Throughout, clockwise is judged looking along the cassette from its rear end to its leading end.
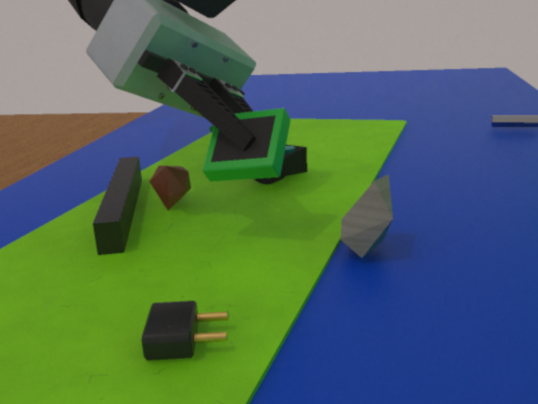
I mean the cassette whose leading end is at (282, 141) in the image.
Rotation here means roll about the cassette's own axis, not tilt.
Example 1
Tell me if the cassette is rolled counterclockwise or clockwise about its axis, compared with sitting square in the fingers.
counterclockwise
